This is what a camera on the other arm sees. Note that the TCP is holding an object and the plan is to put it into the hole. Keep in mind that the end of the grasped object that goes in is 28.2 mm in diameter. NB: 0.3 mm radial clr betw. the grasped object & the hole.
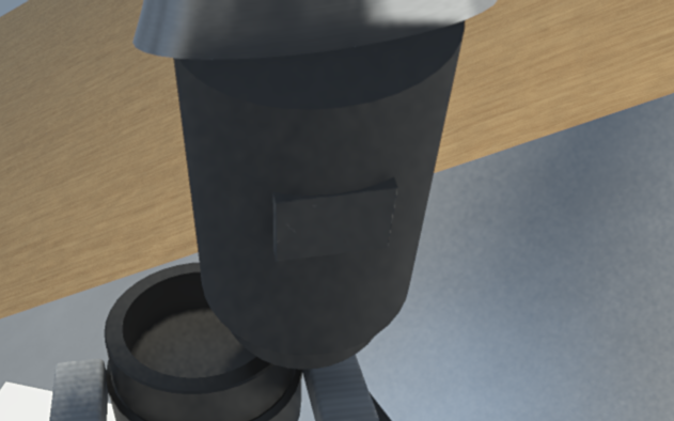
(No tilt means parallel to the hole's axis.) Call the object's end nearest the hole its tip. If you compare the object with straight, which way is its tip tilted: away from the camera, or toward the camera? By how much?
Away from the camera, 10 degrees

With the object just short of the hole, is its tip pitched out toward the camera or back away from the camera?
Back away from the camera

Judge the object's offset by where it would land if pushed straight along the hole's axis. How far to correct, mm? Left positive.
19.0 mm

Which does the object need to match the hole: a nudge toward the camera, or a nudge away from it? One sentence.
It needs a nudge away from the camera.
